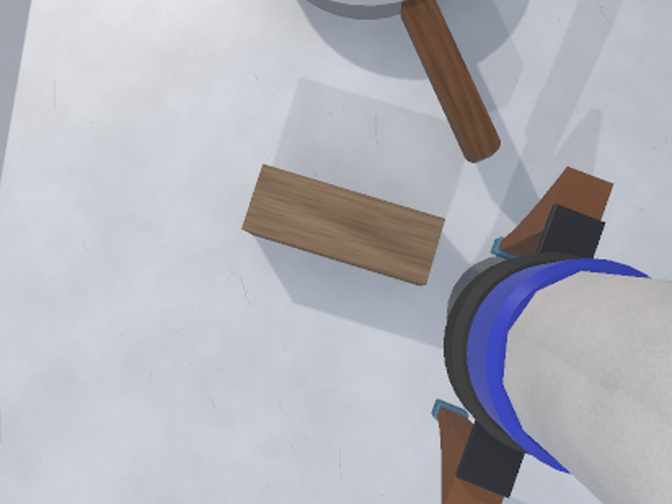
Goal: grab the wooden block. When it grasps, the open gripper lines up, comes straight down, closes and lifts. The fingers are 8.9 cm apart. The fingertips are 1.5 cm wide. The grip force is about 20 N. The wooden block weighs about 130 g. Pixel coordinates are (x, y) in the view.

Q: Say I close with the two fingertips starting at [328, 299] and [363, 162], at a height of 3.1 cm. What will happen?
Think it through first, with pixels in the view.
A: Way in: clear.
The fingers overlap it by 1.4 cm from their tips.
Width at the pads: 4.2 cm
Once gripped, the pads press on it head-on.
Weight: about 130 g
Center of mass: [344, 227], 0.2 cm horizontally from the middle of where it's gripped
The pads can hold that.
Answer: It's held firmly, and lifts cleanly.
